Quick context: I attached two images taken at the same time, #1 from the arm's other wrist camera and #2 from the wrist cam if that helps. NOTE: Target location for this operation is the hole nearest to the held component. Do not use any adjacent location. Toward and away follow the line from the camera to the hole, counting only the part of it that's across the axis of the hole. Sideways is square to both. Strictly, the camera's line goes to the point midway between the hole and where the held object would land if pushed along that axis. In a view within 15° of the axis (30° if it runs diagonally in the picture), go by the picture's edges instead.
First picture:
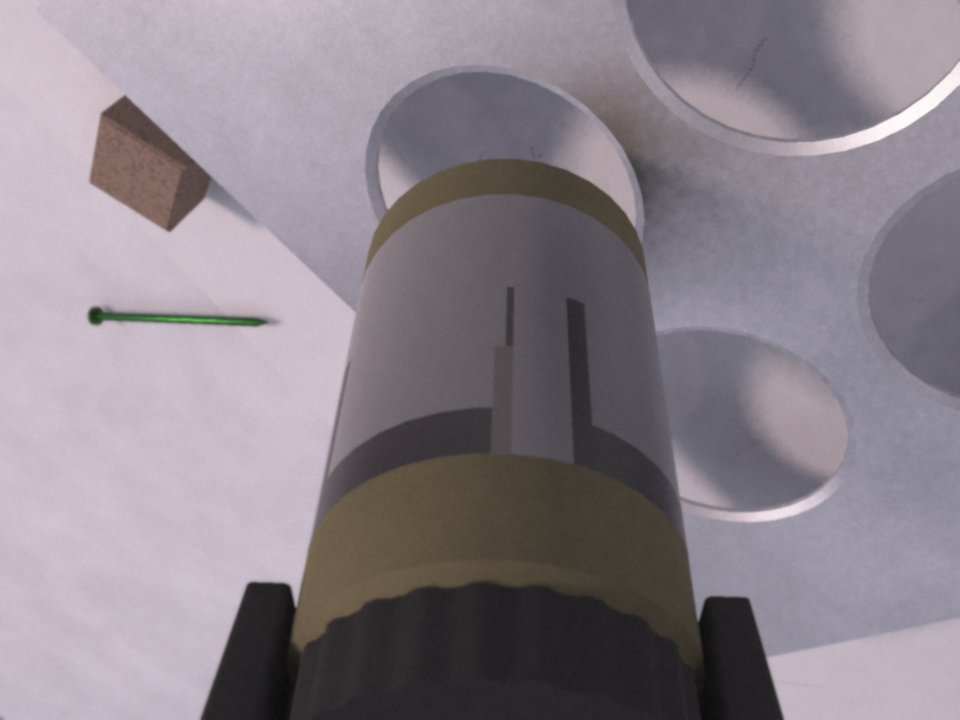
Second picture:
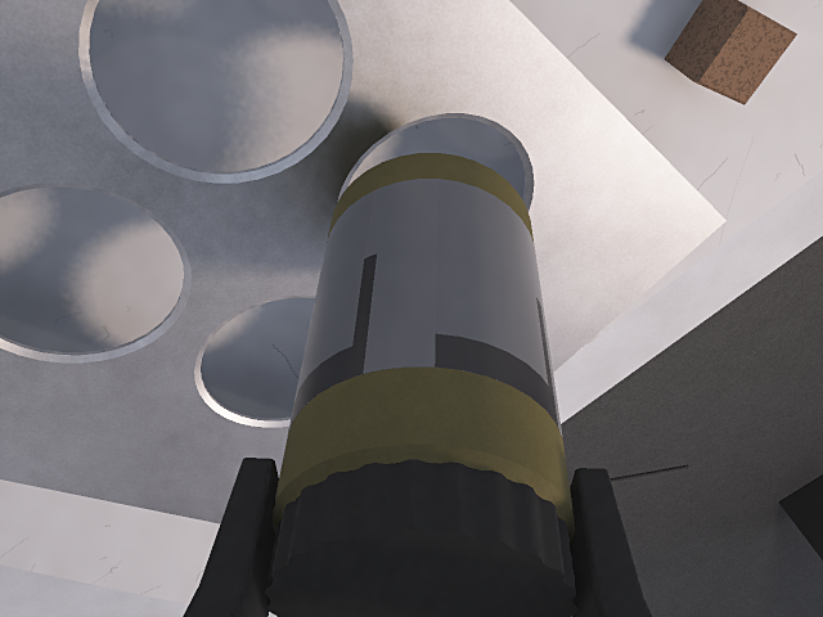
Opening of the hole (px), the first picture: (499, 204)
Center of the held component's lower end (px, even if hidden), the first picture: (505, 274)
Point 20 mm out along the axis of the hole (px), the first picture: (465, 258)
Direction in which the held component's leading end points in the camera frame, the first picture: [0.03, -0.68, 0.73]
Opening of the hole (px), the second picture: (437, 209)
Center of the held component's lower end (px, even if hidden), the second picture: (430, 236)
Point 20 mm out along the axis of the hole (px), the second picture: (459, 248)
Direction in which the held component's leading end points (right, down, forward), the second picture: [0.03, -0.68, 0.73]
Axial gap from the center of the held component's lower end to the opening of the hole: 17 mm
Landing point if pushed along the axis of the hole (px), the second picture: (413, 202)
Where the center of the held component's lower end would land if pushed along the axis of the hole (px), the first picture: (532, 227)
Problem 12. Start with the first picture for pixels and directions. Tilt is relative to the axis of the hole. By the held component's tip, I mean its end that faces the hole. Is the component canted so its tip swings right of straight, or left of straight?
Left
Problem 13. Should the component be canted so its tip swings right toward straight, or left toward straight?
Right
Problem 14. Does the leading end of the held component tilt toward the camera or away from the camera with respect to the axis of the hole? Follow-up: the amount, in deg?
Away, 8°
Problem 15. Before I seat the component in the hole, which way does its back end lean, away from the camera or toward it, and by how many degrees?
Toward the camera, by 8 degrees.
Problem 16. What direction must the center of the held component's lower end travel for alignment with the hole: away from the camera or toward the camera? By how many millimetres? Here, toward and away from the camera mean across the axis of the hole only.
Toward, 1 mm
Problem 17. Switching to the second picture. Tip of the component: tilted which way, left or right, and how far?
17° to the right
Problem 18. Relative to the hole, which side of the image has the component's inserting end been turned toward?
Right
